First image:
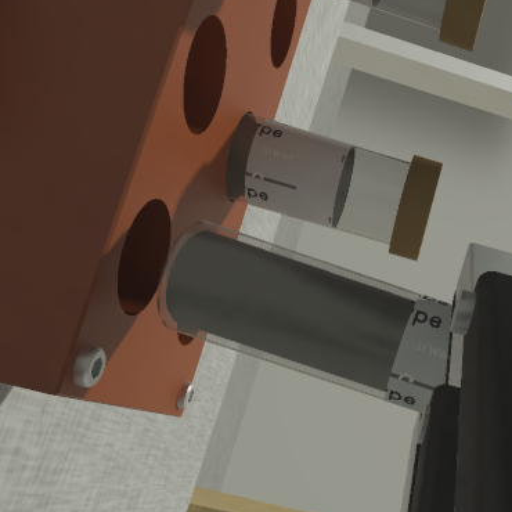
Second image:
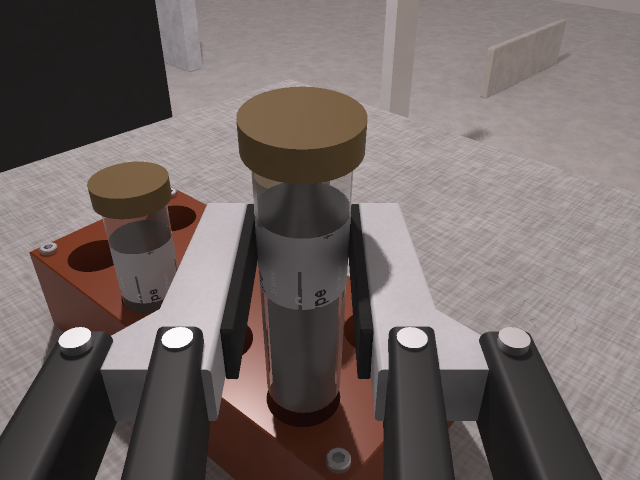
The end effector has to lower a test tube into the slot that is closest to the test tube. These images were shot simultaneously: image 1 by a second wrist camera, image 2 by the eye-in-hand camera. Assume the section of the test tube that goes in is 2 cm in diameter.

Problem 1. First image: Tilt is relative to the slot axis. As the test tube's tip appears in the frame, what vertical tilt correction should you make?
Tip tilted down

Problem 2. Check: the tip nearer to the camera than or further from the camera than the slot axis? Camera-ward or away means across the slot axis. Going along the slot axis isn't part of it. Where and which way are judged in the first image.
Nearer

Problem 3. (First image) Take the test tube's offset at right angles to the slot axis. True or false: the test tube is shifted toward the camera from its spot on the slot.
True

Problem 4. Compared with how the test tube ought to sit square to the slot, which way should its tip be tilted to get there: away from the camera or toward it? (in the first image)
Toward it

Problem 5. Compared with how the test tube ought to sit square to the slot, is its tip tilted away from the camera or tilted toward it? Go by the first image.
Away from the camera
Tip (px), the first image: (184, 273)
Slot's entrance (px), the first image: (146, 257)
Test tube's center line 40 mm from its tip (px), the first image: (402, 347)
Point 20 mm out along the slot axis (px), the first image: (260, 288)
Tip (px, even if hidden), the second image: (303, 383)
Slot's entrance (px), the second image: (303, 396)
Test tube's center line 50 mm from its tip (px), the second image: (302, 245)
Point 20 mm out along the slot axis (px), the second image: (302, 345)
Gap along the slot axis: 7 mm
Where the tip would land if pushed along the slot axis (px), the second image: (304, 400)
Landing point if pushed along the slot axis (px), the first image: (142, 262)
